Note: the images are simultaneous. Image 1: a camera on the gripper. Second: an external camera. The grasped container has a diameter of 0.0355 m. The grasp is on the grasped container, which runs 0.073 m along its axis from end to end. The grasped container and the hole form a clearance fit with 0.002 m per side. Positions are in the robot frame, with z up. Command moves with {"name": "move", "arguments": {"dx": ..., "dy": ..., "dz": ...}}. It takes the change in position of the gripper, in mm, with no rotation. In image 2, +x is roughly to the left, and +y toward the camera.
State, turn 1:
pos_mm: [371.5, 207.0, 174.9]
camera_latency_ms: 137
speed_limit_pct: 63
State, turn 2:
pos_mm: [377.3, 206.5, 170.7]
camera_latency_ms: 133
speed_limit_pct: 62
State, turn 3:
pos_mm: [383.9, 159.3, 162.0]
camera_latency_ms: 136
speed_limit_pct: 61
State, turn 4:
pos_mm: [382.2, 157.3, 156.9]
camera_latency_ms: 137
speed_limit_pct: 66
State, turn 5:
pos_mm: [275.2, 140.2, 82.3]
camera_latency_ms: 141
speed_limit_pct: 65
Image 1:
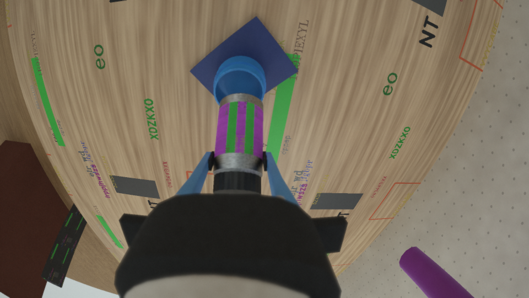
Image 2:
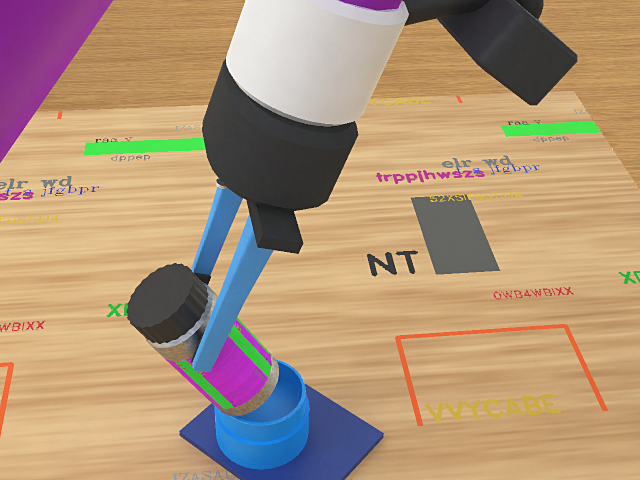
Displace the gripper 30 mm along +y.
{"name": "move", "arguments": {"dx": 0.0, "dy": 30.0, "dz": 0.0}}
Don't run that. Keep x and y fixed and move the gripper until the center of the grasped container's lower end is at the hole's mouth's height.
{"name": "move", "arguments": {"dx": 0.0, "dy": 0.0, "dz": -7.9}}
